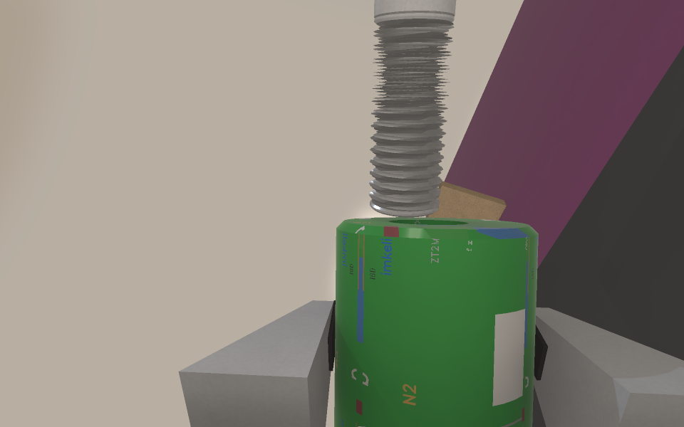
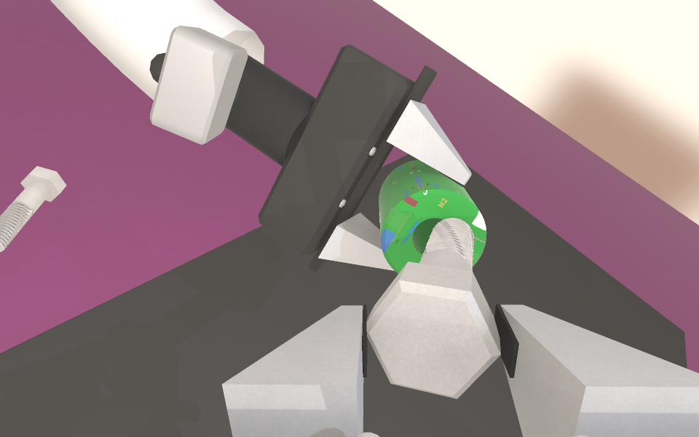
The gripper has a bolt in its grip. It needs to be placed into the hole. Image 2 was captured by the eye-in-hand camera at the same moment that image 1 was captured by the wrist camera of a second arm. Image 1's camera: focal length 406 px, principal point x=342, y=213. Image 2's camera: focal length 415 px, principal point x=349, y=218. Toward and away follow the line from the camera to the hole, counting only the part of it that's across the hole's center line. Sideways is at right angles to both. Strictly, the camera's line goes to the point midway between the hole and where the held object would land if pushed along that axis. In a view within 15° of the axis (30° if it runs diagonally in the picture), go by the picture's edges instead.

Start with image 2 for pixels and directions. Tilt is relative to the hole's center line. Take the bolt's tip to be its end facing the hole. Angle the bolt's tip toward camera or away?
toward
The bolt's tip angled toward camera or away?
away
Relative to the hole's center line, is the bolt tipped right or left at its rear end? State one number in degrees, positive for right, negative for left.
-10
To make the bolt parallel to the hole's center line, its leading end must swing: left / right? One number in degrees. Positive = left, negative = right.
10
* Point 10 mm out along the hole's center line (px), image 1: x=428, y=184
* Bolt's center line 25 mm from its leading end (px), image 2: x=448, y=254
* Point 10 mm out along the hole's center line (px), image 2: x=436, y=247
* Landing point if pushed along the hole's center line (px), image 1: x=403, y=220
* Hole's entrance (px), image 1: x=427, y=222
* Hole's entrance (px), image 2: x=433, y=238
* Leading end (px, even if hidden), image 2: x=452, y=237
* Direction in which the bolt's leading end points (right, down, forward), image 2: [0.30, -0.24, 0.92]
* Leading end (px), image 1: x=403, y=206
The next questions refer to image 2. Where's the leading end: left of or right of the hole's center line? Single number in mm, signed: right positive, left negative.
8.4
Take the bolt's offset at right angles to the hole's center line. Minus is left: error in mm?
8.4 mm
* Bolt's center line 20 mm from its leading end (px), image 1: x=407, y=135
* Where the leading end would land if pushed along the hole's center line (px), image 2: x=451, y=233
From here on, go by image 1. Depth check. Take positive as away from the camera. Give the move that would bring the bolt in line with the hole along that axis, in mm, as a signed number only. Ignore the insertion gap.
-5.4
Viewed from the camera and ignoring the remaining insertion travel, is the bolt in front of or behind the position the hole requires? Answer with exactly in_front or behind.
behind
